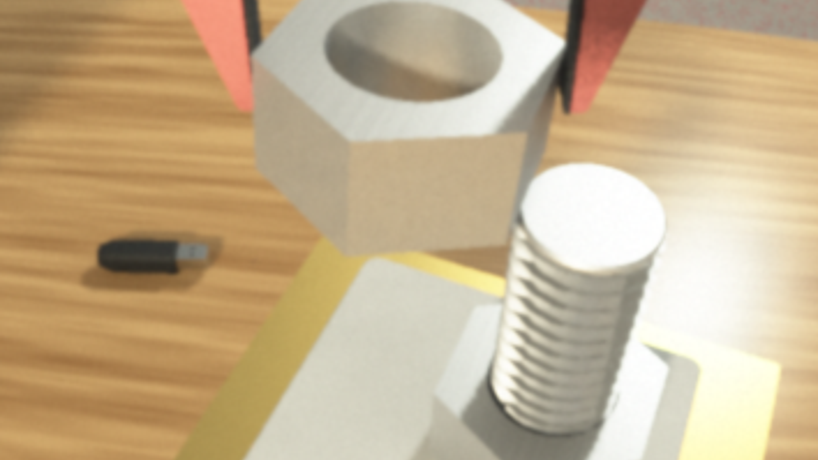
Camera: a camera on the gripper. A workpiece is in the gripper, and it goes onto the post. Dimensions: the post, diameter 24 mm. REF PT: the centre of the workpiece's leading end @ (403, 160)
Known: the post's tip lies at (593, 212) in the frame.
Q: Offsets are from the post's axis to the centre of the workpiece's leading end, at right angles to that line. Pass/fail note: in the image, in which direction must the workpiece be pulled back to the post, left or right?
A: Right
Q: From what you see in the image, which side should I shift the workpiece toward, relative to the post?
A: The right
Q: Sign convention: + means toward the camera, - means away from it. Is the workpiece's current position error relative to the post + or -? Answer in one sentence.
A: The error is -.
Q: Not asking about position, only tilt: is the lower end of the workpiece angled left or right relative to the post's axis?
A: left
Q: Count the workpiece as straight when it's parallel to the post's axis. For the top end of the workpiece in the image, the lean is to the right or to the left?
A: right
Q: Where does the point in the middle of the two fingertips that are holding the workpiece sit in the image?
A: (413, 100)
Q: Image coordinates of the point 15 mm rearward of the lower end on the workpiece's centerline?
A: (411, 79)
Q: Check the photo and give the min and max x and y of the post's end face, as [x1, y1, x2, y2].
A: [522, 165, 663, 264]
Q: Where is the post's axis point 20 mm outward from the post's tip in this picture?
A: (616, 106)
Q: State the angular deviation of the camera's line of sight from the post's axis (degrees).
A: 48
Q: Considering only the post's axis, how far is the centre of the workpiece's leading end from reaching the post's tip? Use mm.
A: 3.9 mm
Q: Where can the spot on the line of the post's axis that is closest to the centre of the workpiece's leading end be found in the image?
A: (597, 193)
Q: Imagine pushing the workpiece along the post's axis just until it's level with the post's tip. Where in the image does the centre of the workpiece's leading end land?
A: (402, 179)
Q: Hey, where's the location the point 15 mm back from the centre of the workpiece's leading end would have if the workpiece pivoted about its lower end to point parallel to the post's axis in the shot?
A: (406, 79)
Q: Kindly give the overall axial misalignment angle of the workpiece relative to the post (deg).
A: 2
